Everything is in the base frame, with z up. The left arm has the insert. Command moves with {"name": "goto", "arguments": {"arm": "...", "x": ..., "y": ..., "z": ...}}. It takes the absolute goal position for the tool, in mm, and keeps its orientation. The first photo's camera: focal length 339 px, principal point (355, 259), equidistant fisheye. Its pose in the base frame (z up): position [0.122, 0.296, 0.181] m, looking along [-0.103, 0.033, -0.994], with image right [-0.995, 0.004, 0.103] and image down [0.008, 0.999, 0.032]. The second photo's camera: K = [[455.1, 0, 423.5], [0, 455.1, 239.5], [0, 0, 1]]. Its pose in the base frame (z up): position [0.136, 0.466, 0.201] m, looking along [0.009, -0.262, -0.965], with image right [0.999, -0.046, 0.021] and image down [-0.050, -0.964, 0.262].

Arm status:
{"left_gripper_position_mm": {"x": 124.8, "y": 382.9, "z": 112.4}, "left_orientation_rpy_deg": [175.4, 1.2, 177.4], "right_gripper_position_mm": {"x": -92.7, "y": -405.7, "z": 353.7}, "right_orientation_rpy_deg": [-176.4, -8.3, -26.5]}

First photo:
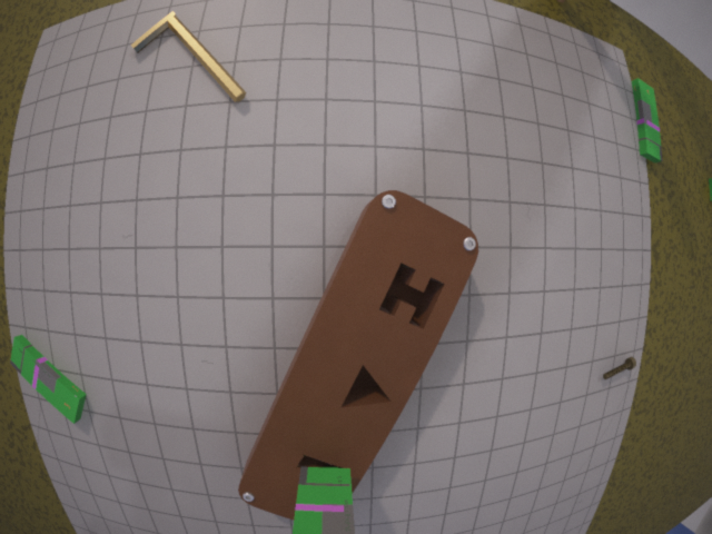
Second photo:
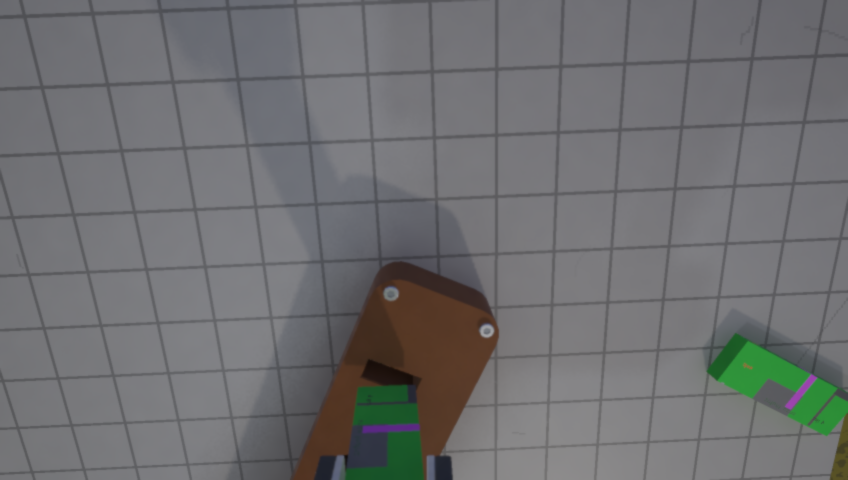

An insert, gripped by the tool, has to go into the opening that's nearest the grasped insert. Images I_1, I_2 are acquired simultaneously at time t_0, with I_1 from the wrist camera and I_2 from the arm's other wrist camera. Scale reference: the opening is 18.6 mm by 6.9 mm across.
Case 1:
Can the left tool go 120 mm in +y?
{"name": "goto", "arguments": {"arm": "left", "x": 124.8, "y": 502.9, "z": 112.4}}

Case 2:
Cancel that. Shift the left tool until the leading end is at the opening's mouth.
{"name": "goto", "arguments": {"arm": "left", "x": 125.9, "y": 385.2, "z": 106.2}}
